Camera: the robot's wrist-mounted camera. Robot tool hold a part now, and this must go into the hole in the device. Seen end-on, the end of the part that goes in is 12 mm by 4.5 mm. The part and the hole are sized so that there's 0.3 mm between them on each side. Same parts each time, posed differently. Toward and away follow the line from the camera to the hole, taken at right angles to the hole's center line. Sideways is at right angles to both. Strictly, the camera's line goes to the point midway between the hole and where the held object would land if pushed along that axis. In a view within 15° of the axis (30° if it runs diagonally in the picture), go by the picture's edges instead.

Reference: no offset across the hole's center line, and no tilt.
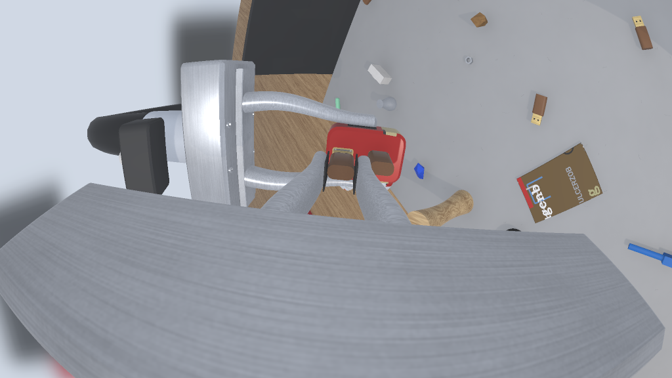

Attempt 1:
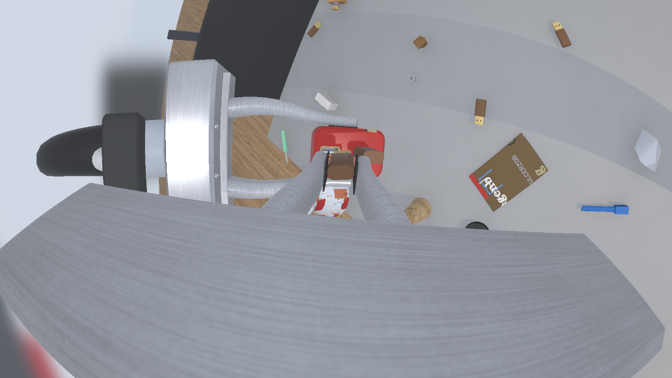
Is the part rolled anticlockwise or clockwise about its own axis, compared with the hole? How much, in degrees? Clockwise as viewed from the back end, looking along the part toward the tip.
anticlockwise, 9 degrees
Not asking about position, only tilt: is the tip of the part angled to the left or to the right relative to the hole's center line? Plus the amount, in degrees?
right, 16 degrees
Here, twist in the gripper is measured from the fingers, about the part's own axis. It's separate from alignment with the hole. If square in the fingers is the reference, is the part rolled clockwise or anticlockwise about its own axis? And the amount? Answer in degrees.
anticlockwise, 9 degrees
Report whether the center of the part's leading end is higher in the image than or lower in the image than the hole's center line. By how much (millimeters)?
lower, 0.4 mm

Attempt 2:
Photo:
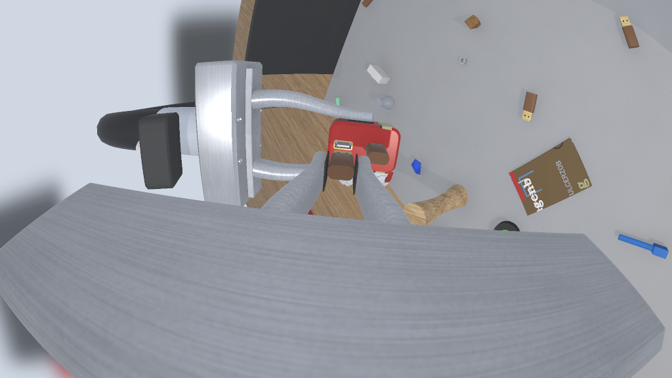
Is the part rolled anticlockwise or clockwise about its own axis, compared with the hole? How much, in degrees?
0 degrees
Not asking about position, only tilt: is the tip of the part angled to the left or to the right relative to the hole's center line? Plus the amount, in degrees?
0 degrees
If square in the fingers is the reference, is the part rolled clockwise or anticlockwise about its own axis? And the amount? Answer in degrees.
0 degrees
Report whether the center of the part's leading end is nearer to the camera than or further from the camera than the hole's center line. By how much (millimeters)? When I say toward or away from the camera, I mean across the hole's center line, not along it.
0.0 mm

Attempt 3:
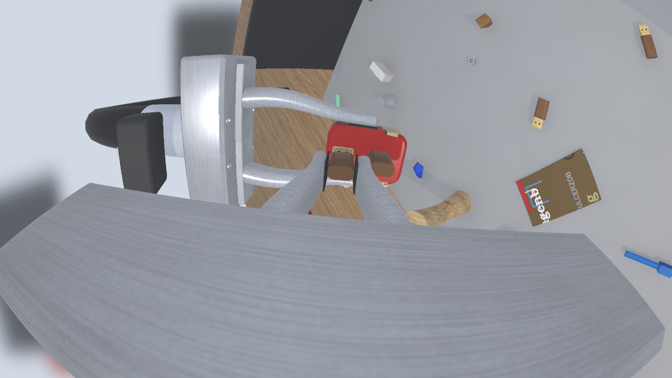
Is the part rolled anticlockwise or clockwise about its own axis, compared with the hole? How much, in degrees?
anticlockwise, 2 degrees
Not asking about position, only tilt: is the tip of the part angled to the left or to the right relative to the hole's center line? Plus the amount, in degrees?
0 degrees
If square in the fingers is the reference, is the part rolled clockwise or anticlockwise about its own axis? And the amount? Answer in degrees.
0 degrees
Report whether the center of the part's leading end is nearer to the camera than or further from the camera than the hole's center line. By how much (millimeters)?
0.0 mm

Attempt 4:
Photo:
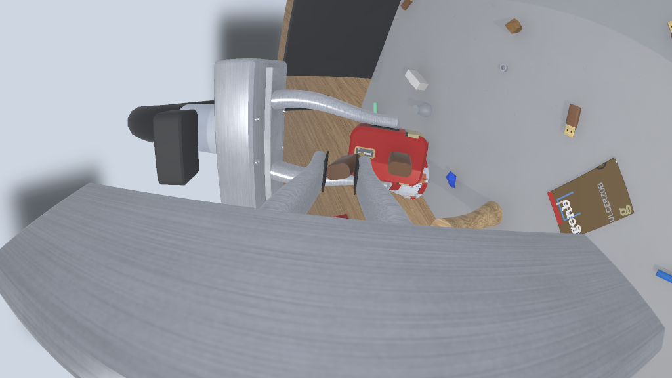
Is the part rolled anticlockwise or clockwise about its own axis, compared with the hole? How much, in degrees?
anticlockwise, 23 degrees
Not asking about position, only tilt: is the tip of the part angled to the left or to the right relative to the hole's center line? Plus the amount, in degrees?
right, 9 degrees
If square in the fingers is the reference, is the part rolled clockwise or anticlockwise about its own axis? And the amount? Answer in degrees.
anticlockwise, 23 degrees
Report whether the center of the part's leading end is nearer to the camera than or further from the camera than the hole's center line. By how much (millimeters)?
further, 3.0 mm

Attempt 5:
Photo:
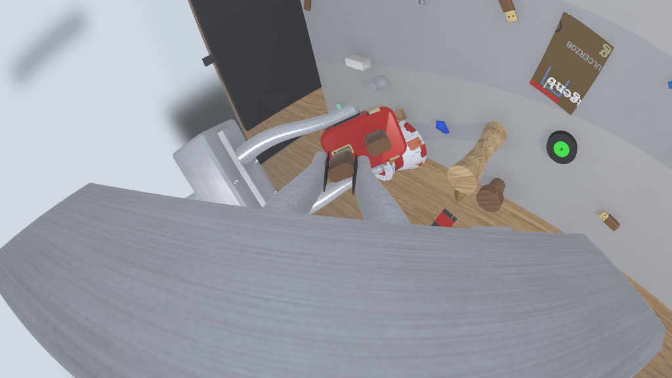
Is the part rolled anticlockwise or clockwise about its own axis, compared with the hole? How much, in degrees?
0 degrees
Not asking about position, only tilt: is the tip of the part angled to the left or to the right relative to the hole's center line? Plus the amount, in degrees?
0 degrees
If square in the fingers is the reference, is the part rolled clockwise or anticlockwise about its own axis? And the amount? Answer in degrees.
anticlockwise, 31 degrees
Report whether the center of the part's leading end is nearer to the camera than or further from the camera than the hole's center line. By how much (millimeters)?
further, 0.2 mm

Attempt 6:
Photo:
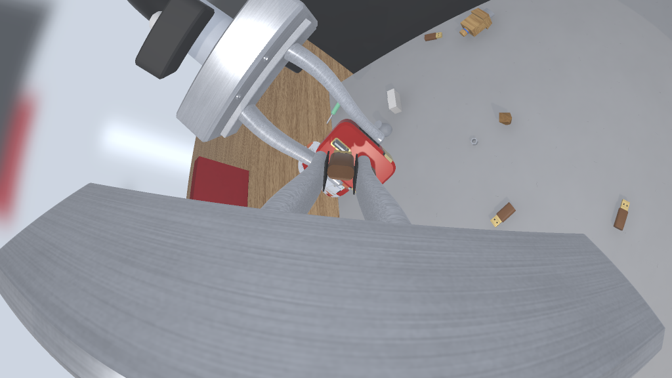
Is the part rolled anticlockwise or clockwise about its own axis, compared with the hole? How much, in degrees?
anticlockwise, 36 degrees
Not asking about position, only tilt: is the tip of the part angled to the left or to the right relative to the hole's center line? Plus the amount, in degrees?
left, 2 degrees
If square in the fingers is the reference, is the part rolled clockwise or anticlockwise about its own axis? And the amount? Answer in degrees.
0 degrees
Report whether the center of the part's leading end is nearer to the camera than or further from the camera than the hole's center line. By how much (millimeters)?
further, 1.7 mm

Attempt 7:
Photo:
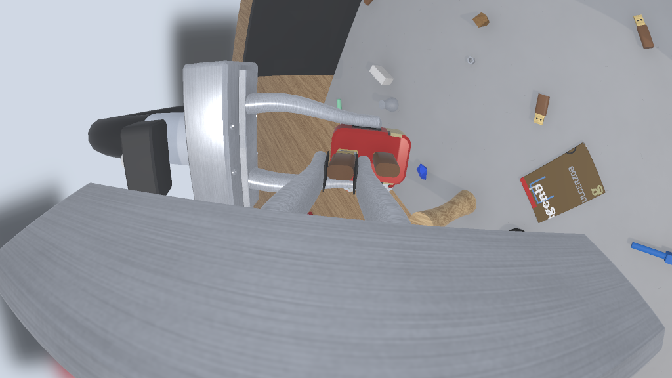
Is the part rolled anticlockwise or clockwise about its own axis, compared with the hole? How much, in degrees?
anticlockwise, 4 degrees
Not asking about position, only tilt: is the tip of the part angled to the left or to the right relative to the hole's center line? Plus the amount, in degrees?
right, 4 degrees
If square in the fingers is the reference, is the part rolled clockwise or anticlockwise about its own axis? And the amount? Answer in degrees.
anticlockwise, 4 degrees
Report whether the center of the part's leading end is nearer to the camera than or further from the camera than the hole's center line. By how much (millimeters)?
nearer, 0.2 mm
